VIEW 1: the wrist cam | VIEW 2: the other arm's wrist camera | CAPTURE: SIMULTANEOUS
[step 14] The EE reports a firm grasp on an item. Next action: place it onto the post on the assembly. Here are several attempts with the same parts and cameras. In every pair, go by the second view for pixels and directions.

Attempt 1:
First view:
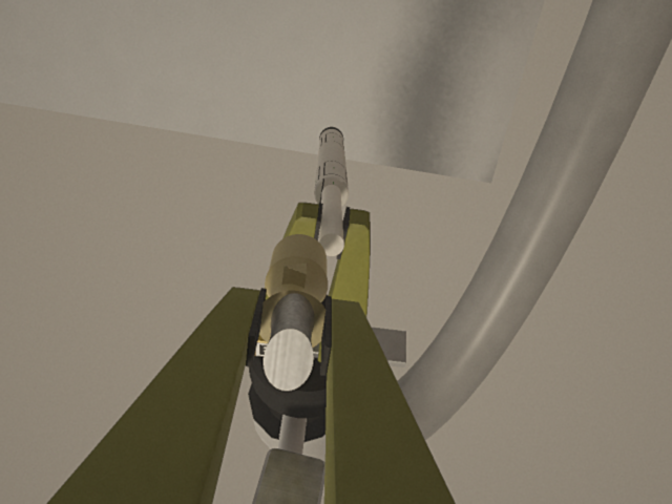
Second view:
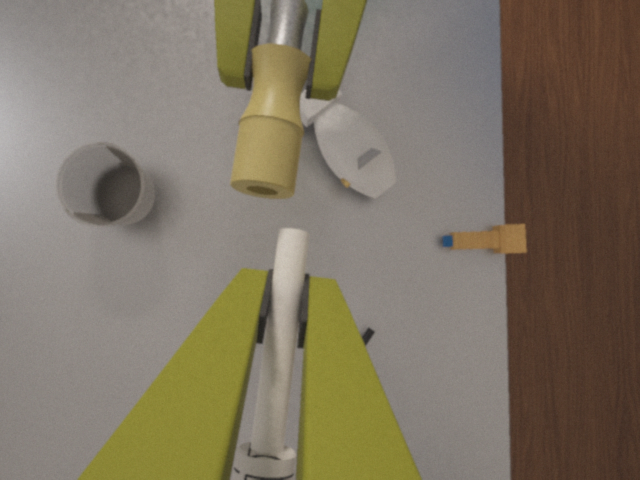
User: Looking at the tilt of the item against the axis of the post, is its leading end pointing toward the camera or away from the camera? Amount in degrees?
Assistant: 0°

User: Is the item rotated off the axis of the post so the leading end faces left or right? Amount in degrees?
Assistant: left, 1°

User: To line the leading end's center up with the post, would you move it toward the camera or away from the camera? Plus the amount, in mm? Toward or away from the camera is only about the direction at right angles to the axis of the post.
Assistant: away, 2 mm
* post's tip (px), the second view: (294, 231)
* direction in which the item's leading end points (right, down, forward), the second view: [-0.13, 0.98, -0.16]

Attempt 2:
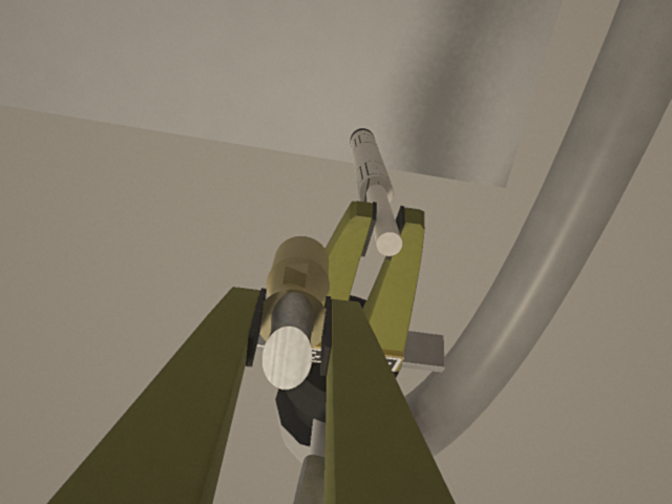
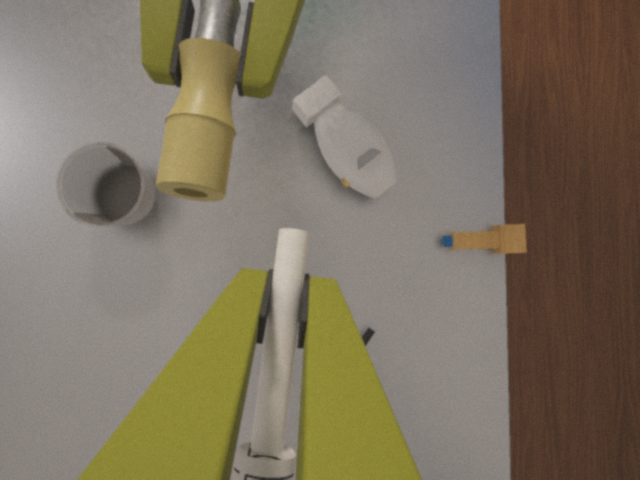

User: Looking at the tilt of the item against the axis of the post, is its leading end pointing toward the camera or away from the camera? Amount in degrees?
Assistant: 0°

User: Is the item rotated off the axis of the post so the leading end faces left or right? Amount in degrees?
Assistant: 0°

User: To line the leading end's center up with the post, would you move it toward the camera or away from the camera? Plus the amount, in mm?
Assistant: away, 4 mm
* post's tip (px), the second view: (294, 231)
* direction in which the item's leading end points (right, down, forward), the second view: [-0.11, 0.98, -0.17]

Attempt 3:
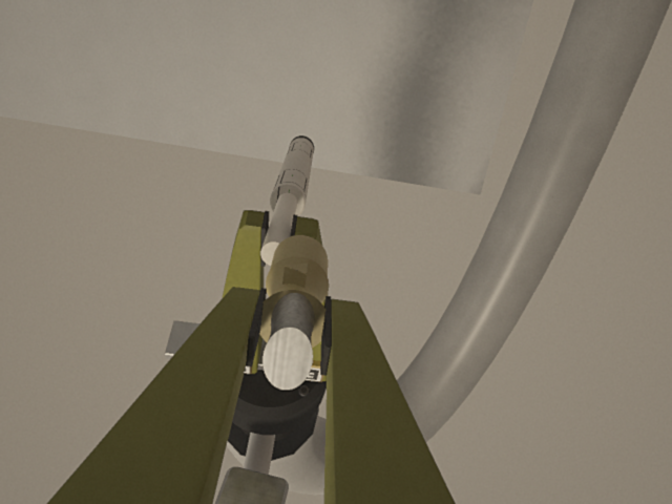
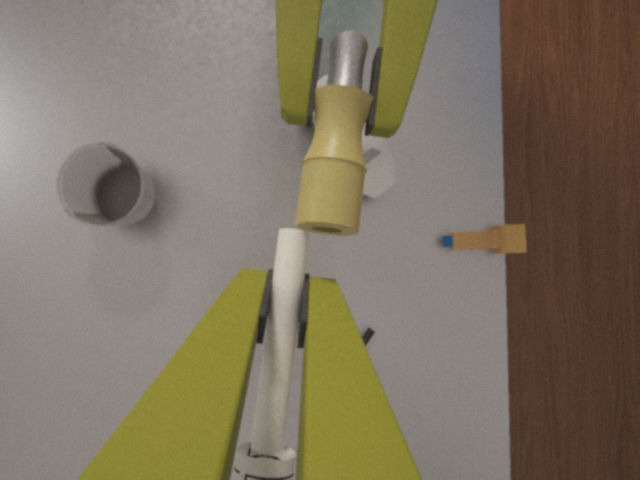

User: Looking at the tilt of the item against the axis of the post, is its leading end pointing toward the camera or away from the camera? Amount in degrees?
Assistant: away, 1°

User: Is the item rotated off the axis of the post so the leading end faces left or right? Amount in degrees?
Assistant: 0°

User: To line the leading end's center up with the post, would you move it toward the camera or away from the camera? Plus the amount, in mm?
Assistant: 0 mm
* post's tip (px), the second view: (294, 231)
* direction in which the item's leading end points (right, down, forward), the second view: [-0.12, 0.98, -0.15]

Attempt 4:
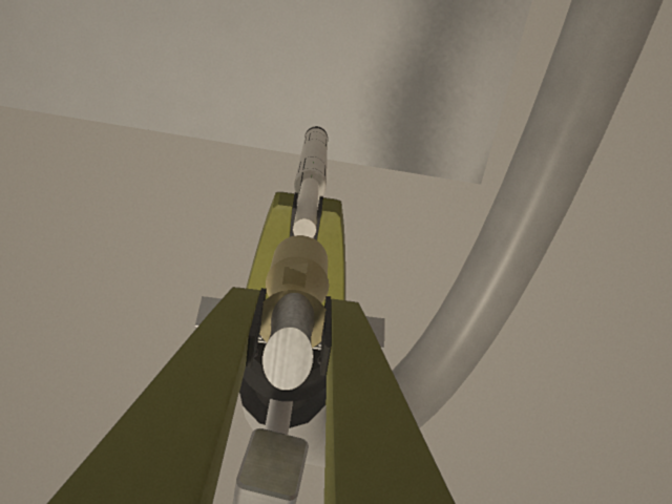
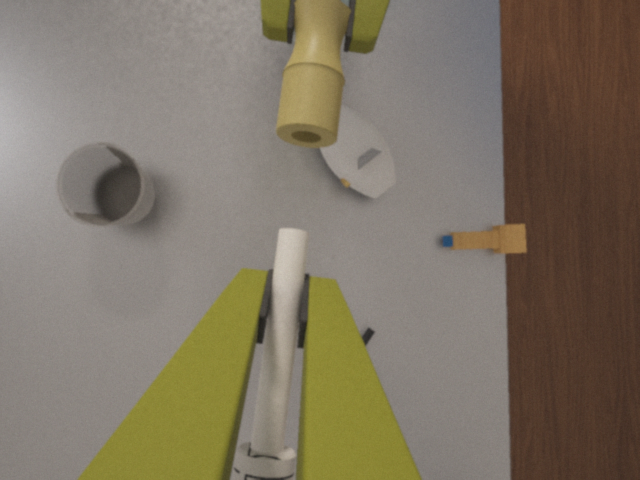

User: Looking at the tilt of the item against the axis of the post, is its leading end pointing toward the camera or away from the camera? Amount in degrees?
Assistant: 0°

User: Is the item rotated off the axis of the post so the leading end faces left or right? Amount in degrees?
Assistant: 0°

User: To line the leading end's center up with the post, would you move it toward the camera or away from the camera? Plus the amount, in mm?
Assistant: 0 mm
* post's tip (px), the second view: (294, 231)
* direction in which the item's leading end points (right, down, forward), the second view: [-0.12, 0.98, -0.17]

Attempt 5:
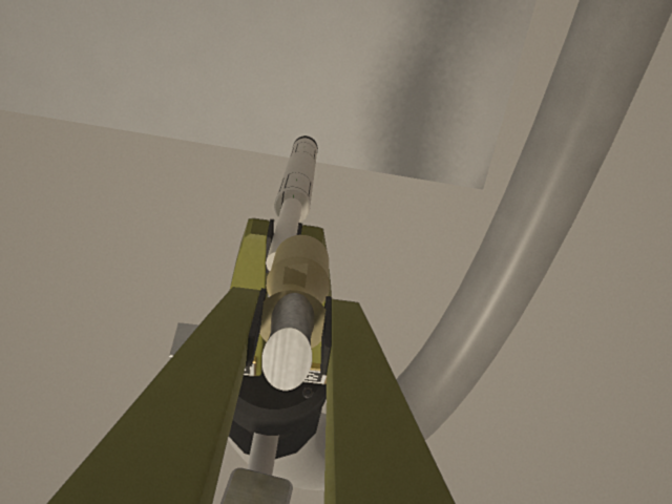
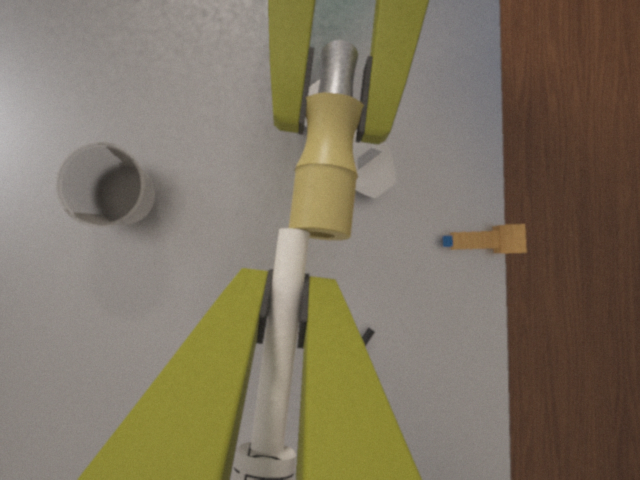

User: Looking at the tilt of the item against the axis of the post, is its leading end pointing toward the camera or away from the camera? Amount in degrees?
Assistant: 0°

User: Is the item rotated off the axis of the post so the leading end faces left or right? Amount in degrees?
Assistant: 0°

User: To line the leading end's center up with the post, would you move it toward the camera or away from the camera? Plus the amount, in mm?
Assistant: toward, 2 mm
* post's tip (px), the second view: (294, 231)
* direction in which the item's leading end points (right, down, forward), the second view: [-0.11, 0.98, -0.16]

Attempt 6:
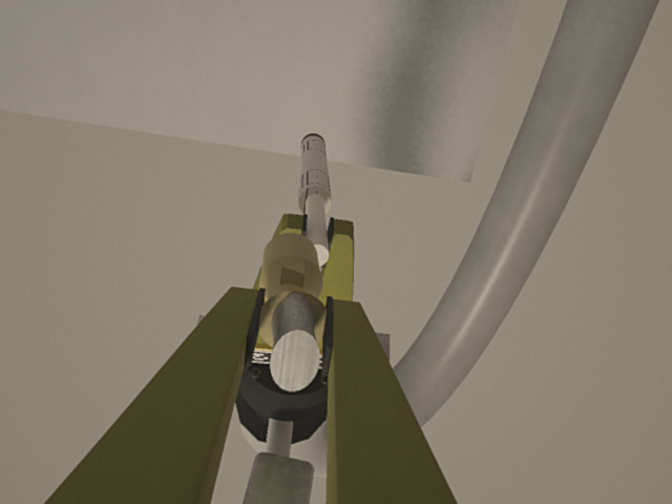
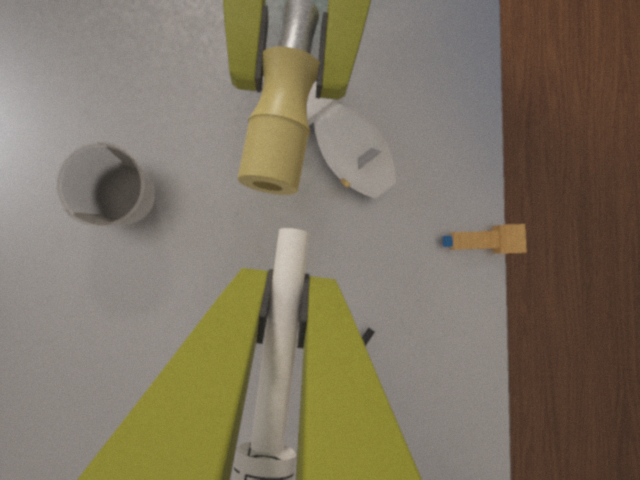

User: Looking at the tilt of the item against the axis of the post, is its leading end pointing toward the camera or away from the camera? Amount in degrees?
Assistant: away, 1°

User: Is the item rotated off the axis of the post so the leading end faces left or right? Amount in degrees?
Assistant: left, 3°

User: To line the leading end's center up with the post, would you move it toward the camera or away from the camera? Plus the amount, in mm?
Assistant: toward, 4 mm
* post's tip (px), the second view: (294, 231)
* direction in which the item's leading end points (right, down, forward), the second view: [-0.17, 0.97, -0.16]
